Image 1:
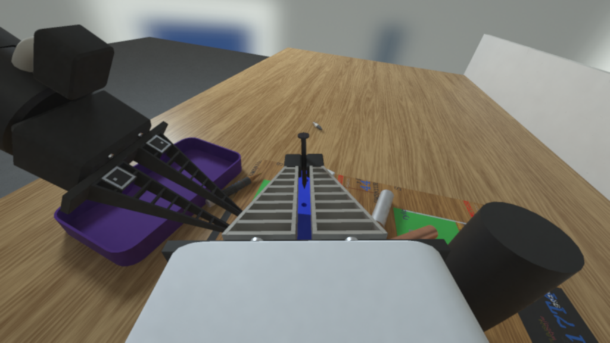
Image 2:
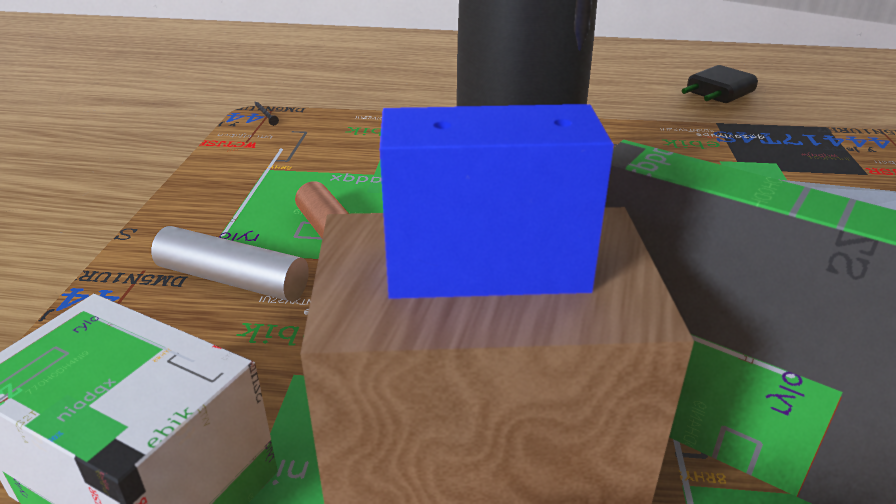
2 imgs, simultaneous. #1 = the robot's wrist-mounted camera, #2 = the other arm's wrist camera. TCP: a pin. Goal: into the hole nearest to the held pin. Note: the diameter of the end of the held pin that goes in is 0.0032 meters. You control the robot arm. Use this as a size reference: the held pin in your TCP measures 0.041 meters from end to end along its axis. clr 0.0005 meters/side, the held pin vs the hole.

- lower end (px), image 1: [304, 188]
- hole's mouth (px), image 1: [304, 204]
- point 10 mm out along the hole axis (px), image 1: [305, 195]
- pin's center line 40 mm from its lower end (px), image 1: [303, 136]
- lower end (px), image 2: [579, 50]
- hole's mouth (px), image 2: [562, 122]
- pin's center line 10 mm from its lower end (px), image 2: [583, 4]
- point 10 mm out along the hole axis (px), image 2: [566, 81]
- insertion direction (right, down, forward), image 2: [0.00, 0.83, 0.56]
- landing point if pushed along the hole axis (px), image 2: [571, 125]
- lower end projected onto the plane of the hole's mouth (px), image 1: [302, 206]
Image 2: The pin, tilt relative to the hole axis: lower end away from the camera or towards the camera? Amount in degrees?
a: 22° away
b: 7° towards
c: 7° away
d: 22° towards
c
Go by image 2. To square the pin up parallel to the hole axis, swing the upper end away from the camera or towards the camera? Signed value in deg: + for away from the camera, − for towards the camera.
+7
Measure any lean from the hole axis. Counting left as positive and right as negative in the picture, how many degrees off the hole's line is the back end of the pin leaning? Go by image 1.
7°
